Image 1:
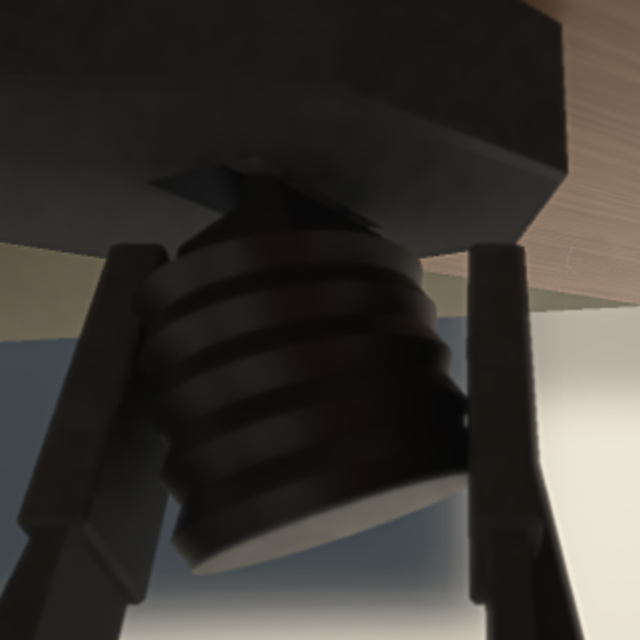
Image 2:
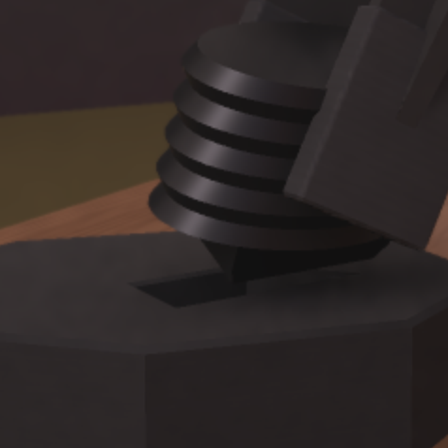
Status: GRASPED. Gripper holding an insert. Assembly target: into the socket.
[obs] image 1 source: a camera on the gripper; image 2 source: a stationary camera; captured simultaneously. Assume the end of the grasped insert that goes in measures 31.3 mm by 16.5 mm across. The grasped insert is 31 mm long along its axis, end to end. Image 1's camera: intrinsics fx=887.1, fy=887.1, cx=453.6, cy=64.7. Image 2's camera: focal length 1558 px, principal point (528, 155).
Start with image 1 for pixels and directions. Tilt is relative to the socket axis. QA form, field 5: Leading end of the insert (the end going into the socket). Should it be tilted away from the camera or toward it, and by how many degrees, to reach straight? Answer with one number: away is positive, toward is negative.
-10.8°
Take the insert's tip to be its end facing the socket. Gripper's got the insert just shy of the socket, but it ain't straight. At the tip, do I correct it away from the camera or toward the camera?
Toward
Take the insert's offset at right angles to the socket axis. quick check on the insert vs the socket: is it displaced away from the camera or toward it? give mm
toward the camera, 6.2 mm
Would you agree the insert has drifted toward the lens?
Yes
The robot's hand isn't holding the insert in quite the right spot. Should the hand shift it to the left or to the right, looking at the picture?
It should shift it to the left.
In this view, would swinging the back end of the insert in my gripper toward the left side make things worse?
No
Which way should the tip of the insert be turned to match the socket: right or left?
Right
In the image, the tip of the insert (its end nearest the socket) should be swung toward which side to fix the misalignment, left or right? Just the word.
right
